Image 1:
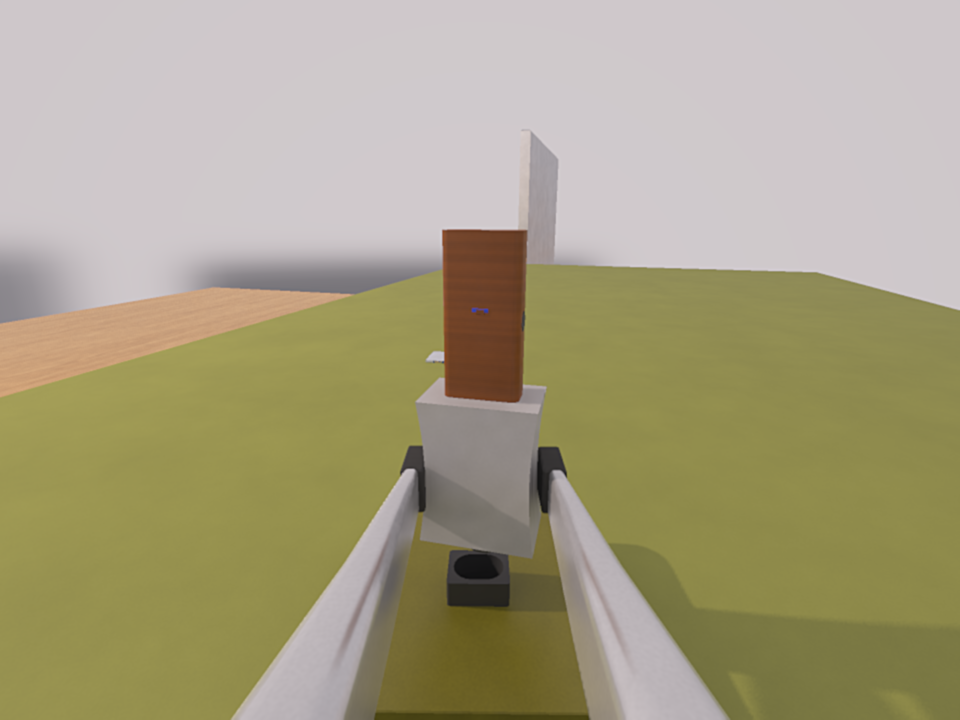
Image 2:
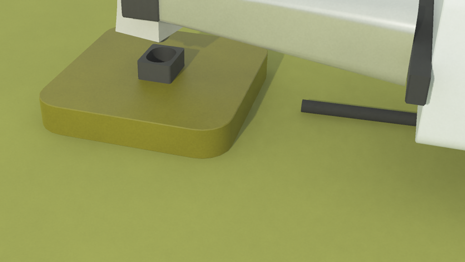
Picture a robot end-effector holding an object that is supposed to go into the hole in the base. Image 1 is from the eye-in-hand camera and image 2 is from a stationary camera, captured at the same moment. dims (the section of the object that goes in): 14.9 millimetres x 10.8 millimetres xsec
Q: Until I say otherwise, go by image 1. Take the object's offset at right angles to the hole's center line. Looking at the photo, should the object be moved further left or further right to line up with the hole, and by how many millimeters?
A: Further left, 1.3 mm
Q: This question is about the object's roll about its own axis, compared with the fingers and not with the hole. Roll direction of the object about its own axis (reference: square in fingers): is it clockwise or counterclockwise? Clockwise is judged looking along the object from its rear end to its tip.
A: Clockwise
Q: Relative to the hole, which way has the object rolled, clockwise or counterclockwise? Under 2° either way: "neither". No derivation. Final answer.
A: Clockwise
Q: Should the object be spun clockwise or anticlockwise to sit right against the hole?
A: anticlockwise
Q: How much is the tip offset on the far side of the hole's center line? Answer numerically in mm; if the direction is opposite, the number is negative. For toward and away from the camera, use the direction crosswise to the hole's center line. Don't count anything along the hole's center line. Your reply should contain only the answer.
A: 0.6
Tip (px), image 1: [482, 546]
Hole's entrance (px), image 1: [478, 566]
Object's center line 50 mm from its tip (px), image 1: [483, 390]
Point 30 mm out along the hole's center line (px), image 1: [478, 477]
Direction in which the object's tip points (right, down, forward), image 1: [0.00, 0.96, 0.27]
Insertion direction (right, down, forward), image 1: [0.00, 0.96, 0.27]
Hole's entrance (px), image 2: [161, 54]
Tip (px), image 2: [160, 39]
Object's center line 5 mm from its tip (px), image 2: [159, 27]
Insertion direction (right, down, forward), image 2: [-0.03, 0.85, 0.52]
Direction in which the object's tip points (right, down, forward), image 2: [-0.03, 0.85, 0.52]
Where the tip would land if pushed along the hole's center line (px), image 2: [160, 53]
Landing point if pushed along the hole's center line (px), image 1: [482, 564]
